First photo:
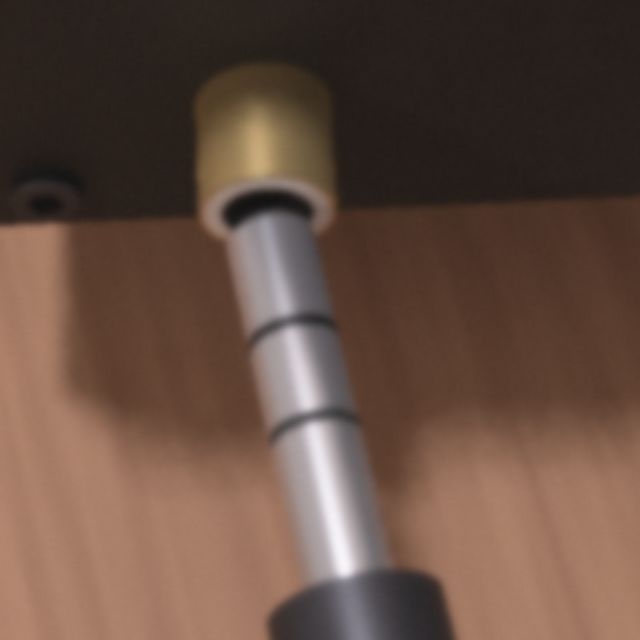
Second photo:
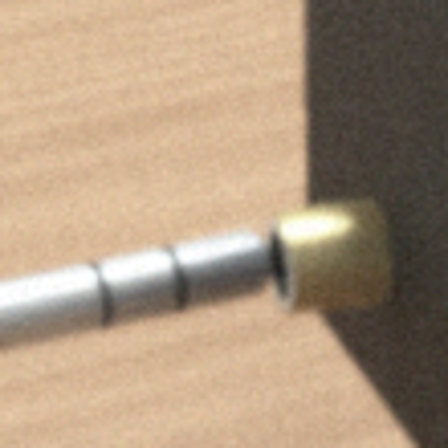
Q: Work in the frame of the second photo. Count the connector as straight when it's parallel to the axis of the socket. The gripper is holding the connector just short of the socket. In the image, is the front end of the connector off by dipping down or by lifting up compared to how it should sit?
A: up
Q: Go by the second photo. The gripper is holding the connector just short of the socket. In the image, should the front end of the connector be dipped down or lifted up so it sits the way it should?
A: down
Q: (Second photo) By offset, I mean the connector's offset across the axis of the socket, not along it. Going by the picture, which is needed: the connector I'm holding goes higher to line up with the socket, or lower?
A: lower
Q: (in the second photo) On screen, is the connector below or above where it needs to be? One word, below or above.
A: above
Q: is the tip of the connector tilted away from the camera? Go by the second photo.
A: yes
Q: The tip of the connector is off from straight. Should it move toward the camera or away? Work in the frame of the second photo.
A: toward
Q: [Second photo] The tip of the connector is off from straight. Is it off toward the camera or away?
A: away
